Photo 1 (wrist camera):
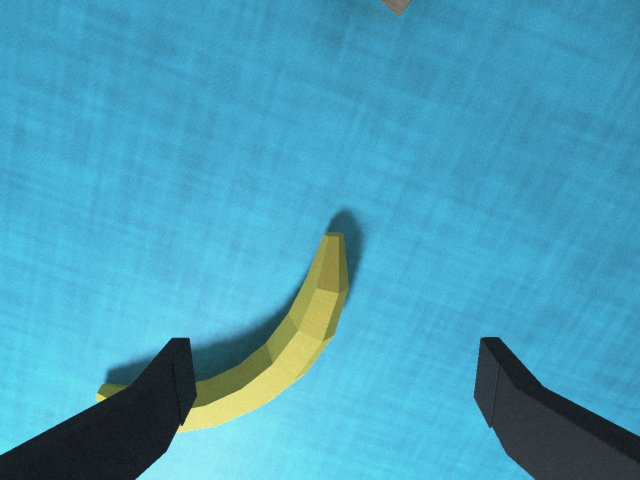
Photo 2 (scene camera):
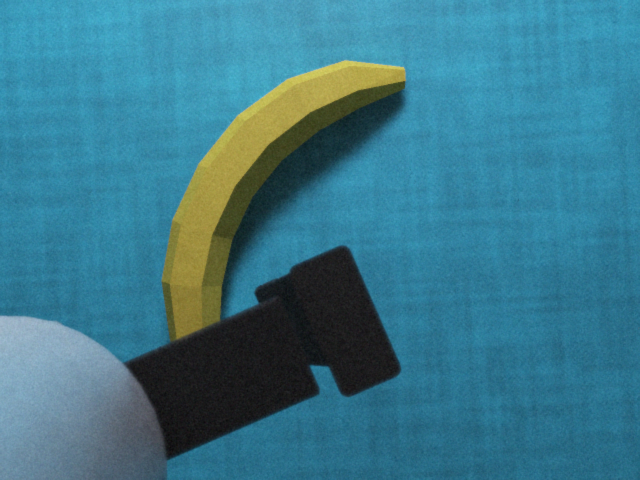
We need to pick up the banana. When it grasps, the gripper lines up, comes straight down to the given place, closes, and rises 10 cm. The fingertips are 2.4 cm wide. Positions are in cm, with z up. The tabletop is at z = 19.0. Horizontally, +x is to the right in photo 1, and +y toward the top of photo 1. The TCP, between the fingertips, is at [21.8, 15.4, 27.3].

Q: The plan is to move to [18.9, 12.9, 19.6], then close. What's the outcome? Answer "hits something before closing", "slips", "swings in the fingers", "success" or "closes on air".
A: success
